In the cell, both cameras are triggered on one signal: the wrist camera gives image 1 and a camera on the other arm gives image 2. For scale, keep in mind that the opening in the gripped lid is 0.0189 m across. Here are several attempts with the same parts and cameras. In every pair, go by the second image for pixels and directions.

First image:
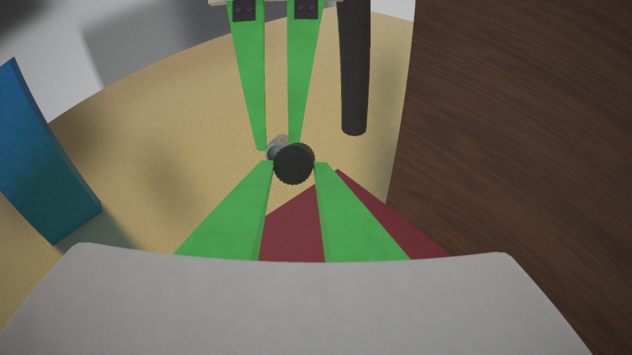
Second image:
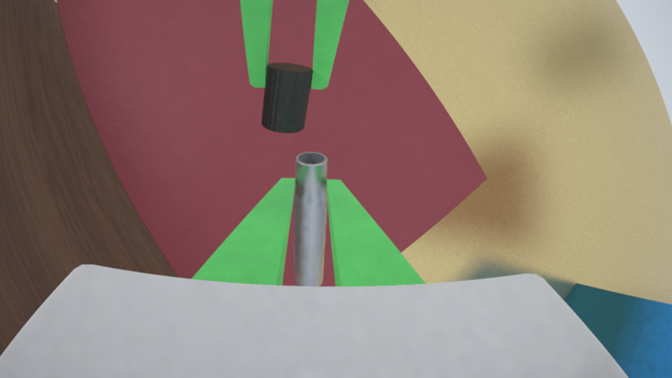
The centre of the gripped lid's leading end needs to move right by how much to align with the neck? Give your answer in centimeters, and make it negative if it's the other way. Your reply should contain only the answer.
+1.59
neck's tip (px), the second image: (311, 158)

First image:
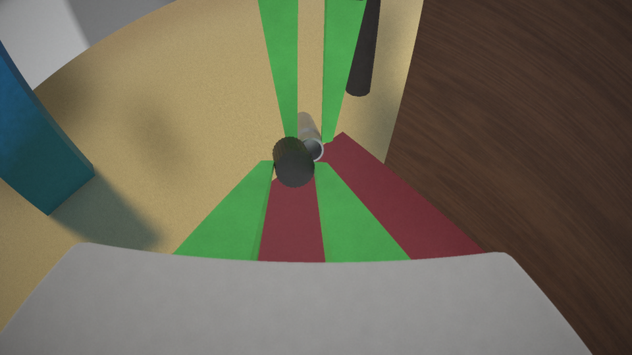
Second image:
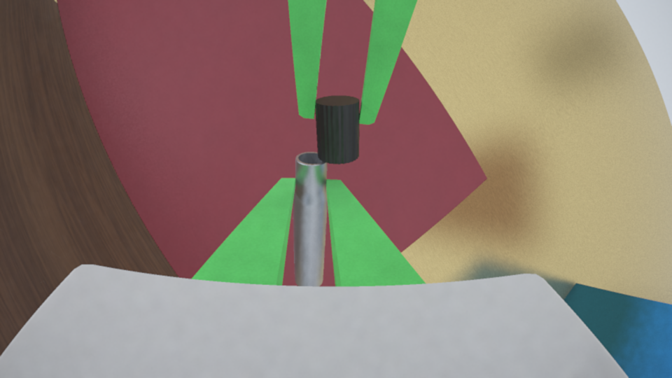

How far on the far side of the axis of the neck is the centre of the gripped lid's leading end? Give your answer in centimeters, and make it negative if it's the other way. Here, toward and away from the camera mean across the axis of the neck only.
+0.14

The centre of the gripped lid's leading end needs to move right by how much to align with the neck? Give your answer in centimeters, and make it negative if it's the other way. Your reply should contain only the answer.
-1.48
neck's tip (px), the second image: (311, 158)

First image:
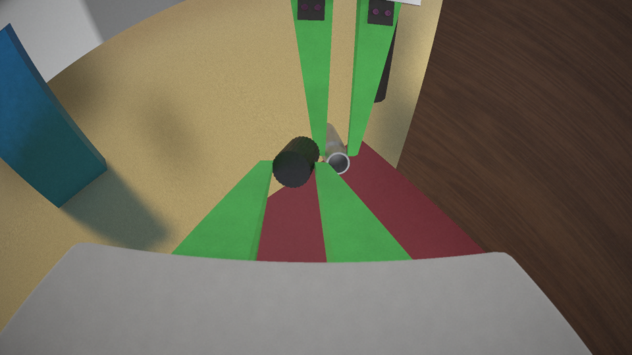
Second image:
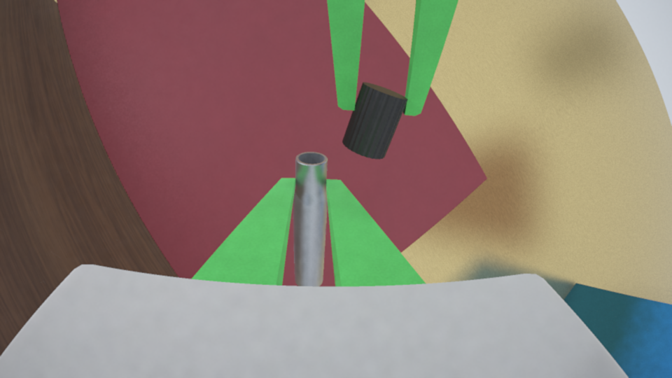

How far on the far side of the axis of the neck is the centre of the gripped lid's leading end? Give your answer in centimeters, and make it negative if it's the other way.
-1.01

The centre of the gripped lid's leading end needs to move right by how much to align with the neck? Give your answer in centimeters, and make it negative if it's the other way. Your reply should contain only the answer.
-2.71
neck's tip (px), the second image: (311, 158)

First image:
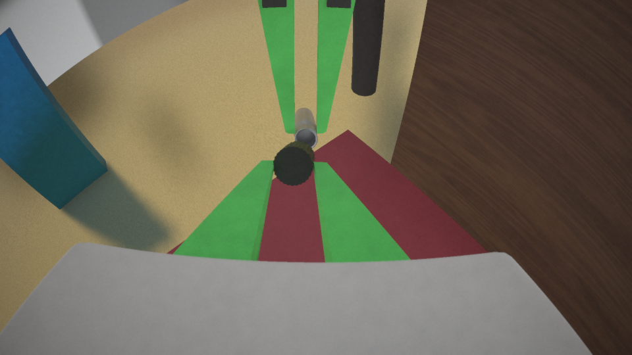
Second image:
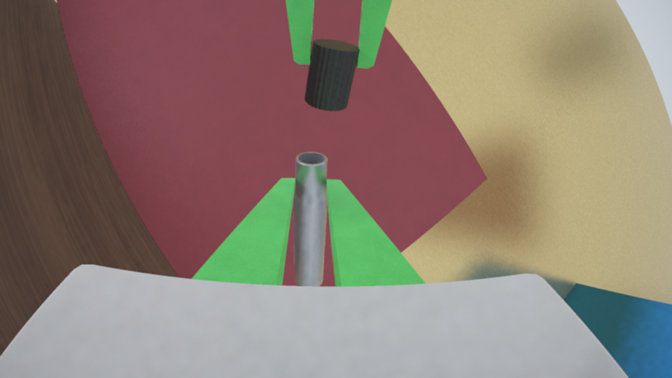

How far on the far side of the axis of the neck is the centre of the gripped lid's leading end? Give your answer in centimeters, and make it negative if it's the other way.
+0.46

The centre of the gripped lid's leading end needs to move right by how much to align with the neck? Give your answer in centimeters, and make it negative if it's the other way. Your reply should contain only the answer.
-0.64
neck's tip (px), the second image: (311, 158)
